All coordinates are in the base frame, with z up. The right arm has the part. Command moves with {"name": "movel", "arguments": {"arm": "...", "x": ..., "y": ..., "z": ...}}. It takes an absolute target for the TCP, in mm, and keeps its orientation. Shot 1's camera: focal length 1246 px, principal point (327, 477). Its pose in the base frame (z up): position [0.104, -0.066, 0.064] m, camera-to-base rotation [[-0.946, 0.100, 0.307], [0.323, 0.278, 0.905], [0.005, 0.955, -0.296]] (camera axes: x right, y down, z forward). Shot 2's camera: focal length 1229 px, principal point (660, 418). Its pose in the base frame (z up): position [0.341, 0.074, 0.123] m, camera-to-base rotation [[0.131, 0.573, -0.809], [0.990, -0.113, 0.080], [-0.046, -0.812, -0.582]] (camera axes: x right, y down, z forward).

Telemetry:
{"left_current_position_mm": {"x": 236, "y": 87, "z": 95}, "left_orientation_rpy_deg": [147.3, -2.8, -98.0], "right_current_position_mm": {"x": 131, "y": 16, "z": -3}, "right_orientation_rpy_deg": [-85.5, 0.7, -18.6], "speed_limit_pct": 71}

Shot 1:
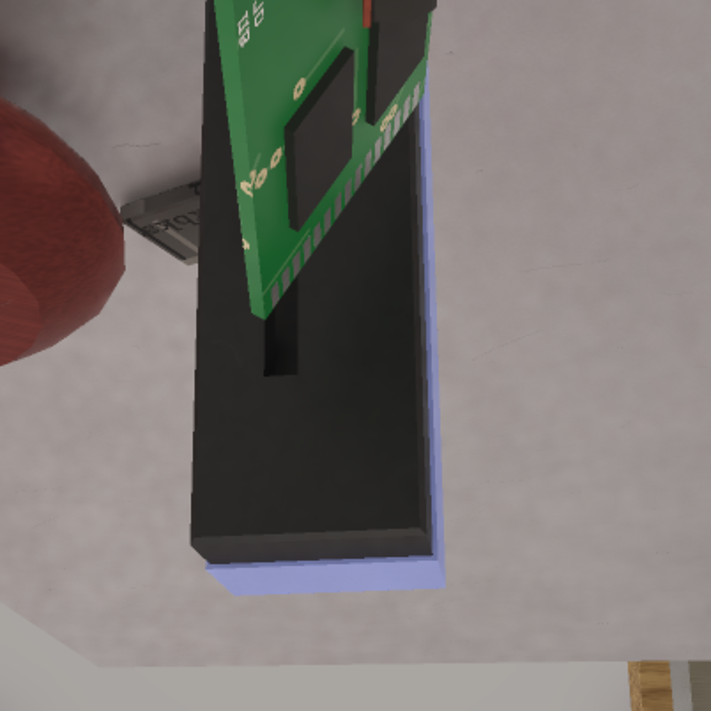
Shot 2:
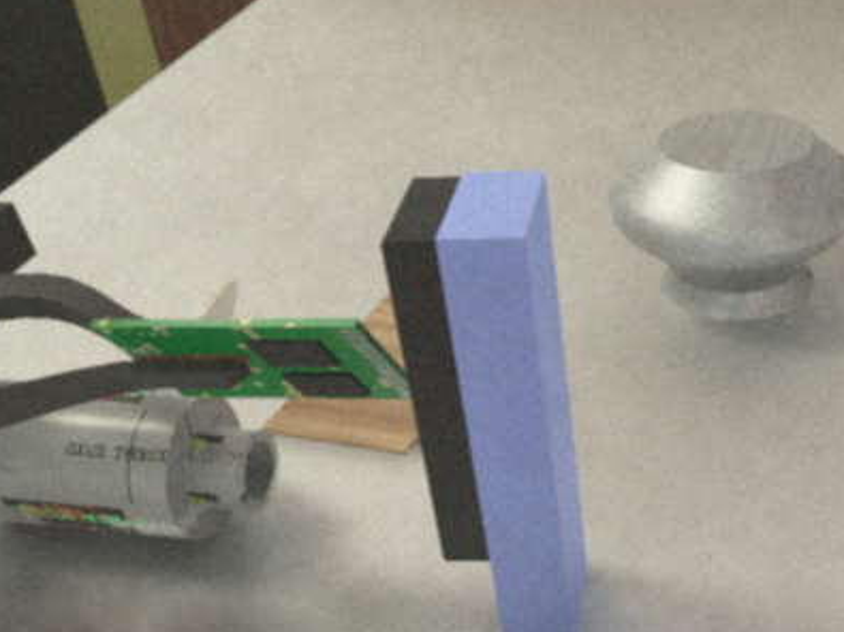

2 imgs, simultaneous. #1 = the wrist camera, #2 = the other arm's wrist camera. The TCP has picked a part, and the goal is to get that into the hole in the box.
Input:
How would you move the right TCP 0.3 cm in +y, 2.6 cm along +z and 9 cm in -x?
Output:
{"name": "movel", "arguments": {"arm": "right", "x": 41, "y": 19, "z": 23}}
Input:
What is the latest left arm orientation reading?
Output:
[147.3, -2.8, -98.0]
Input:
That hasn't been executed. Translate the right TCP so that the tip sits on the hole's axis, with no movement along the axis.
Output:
{"name": "movel", "arguments": {"arm": "right", "x": 138, "y": 15, "z": -4}}
